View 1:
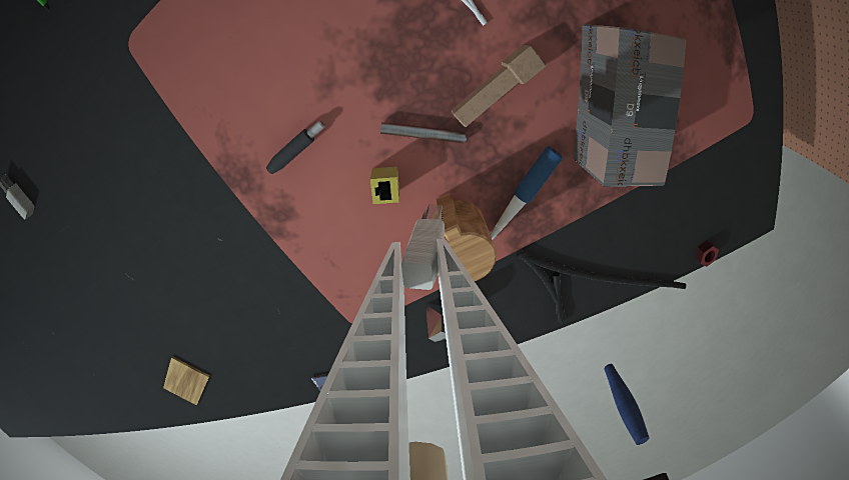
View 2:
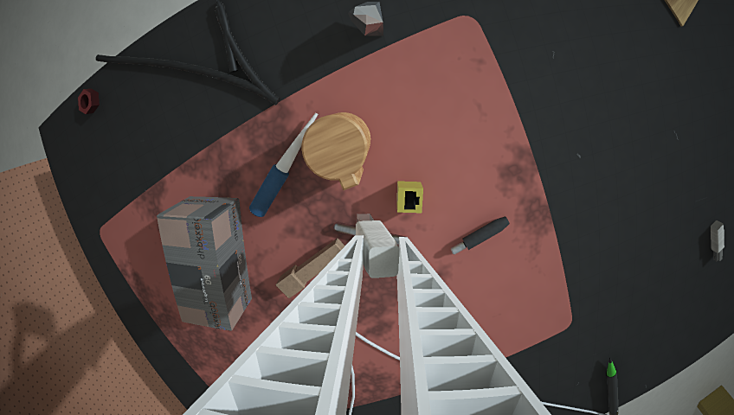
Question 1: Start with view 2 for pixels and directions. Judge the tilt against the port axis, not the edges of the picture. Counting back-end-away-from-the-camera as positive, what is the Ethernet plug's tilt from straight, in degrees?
-2 degrees
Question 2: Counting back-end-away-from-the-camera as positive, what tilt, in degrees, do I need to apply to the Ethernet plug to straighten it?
2 degrees
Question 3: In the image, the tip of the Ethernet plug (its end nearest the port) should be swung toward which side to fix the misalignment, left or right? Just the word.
right
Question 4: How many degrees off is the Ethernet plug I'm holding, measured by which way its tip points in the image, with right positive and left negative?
-14°
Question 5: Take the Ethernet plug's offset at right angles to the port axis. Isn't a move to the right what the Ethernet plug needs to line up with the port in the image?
Yes
